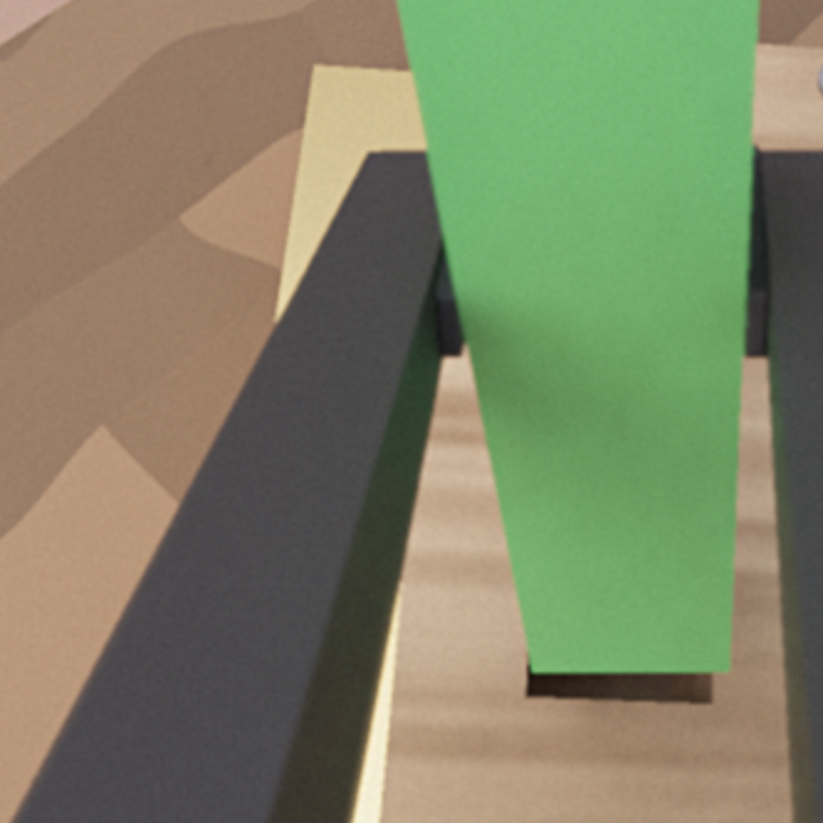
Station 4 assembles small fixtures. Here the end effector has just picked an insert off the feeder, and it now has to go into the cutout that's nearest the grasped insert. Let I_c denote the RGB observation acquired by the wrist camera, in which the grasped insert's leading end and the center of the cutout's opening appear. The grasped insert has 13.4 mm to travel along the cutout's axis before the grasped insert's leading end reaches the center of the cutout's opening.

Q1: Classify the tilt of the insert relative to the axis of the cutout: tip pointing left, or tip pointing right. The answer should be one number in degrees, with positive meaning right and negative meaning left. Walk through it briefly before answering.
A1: Tip at [633, 579]
50 mm back along its center line: [613, 289]
If it were straight, that would be at [695, 334]
The difference has a component of 91.6 px left
At about 14.23 px/mm, that's 91.6 / 14.23 = 6.4 mm
Its upper end leans asin(6.4 / 50) = 7° that way, so its tip points right
Final answer: +7
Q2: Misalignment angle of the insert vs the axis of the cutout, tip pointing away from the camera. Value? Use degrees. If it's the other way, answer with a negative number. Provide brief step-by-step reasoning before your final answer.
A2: Tip at [633, 579]
50 mm back along its center line: [613, 289]
If it were straight, that would be at [695, 334]
The difference has a component of 26.5 px away from the camera
At about 12.57 px/mm, that's 26.5 / 12.57 = 2.1 mm
Its upper end leans asin(2.1 / 50) = 2° that way, so its tip points towards the camera
Final answer: -2
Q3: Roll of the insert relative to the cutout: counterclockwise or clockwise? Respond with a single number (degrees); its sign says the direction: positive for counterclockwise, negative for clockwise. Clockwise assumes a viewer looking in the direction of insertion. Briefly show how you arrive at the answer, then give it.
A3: Across its tip, its midline runs from [537, 579] to [728, 579]
Matched to the cutout, that would run from [537, 579] to [728, 579]
So it's rolled about 0°
Final answer: 0
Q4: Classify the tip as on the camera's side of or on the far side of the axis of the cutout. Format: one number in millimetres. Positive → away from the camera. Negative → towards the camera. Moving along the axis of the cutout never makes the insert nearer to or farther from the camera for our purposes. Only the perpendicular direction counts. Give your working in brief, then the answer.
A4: Tip at [633, 579], cutout at [621, 609]
Gap along the axis ≈ 13.4 mm
Pushed straight in, it lands at [621, 625]
Its miss has a component of 15.7 px towards the camera
Scale that way ≈ 9.78 px/mm
Offset = 15.7 / 9.78 = 1.6 mm
Final answer: -1.6
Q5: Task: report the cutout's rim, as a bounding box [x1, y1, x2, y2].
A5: [525, 518, 712, 704]
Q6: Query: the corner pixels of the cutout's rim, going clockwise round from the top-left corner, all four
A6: [535, 518], [712, 526], [712, 704], [525, 697]
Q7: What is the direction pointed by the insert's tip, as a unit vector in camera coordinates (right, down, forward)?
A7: [0.00, 0.60, 0.80]
